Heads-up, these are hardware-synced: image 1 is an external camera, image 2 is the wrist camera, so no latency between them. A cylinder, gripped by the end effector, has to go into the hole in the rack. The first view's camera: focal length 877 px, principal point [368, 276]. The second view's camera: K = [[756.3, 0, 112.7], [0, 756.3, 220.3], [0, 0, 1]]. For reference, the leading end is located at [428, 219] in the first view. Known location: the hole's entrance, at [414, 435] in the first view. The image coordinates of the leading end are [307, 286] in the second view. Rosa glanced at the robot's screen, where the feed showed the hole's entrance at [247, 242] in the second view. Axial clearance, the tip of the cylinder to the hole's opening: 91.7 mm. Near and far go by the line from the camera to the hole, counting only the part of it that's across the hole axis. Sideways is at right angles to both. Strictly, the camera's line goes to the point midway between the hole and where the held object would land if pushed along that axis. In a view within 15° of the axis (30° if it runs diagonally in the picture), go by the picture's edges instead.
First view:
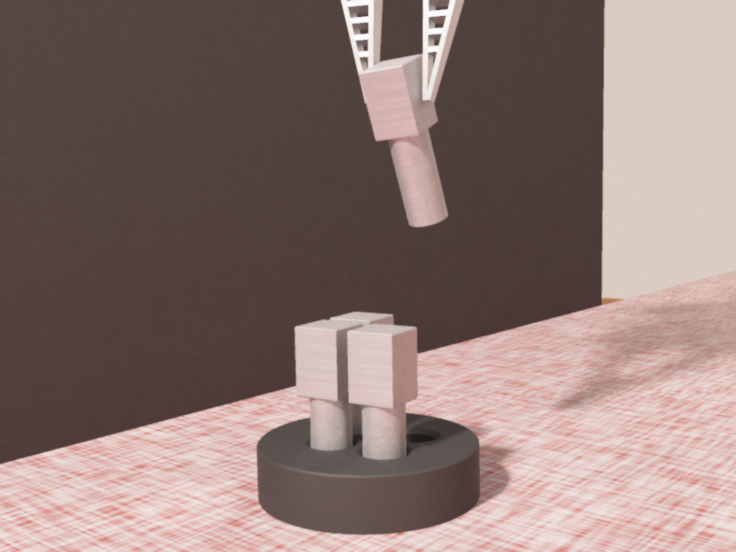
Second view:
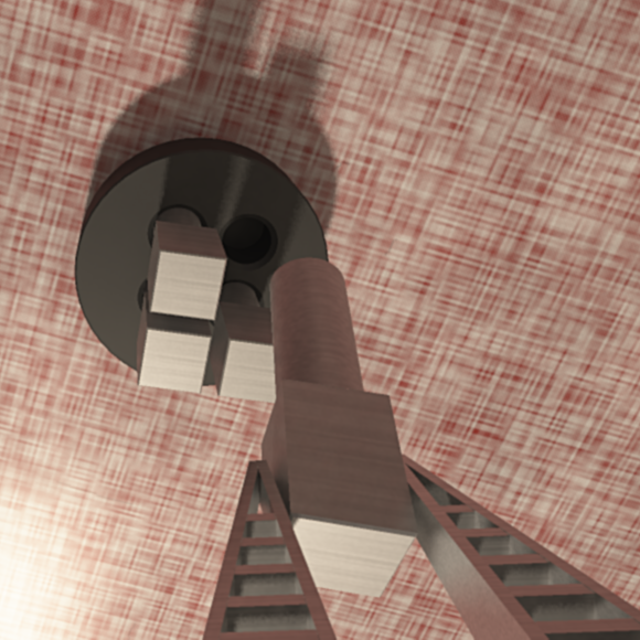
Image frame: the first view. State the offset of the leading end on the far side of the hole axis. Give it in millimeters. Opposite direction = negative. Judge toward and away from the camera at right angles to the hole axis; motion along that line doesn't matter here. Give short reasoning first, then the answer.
The first view: leading end at [428, 219], hole at [414, 435]
The second view: leading end at [307, 286], hole at [247, 242]
Let g be the gap along the axis, d the offset away from the first view's camera, and s the offset to the right in the first view
s ≈ 7.0 mm
In the first view it looks 93.4 mm out along the axis: 0.96 g + 0.28 d = 93.4
In the second view it looks 15.2 mm out along the axis: 0.36 g - 0.93 d + 0.08 s = 15.2
Solving: g = 91.5 mm, d = 19.7 mm
=> 19.7
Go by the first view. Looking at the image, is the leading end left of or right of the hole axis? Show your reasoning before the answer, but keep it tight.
Leading end at [428, 219], hole at [414, 435]
Gap along the axis ≈ 91.7 mm
Pushed straight in, it lands at [430, 422]
Its miss has a component of 16.0 px right
Scale that way ≈ 2.28 px/mm
Offset = 16.0 / 2.28 = 7.0 mm
=> Right
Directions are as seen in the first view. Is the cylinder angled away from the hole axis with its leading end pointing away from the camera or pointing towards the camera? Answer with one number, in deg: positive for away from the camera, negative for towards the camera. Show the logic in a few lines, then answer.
If it were straight, the cylinder would be seen about 88° from end-on
It's seen about 72° from end-on
Its back end leans 88 - 72 = 16° towards the camera, so its leading end points away from the camera
=> 16
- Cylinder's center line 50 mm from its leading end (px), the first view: [401, 108]
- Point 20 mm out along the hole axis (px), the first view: [414, 389]
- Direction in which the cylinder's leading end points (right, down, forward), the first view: [0.25, 0.90, 0.35]
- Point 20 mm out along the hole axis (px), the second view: [256, 262]
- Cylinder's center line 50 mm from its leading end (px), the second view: [327, 461]
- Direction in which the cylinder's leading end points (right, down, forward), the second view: [0.13, -0.59, 0.80]
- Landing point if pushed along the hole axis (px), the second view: [249, 187]
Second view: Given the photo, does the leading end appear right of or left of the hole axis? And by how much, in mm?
Right, 9.6 mm
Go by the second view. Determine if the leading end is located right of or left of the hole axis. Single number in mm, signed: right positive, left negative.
9.6
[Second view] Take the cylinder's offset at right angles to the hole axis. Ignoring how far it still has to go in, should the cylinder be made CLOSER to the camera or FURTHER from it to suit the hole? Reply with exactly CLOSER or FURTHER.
FURTHER
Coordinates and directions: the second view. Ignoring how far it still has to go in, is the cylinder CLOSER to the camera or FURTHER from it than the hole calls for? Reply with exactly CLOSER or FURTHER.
CLOSER
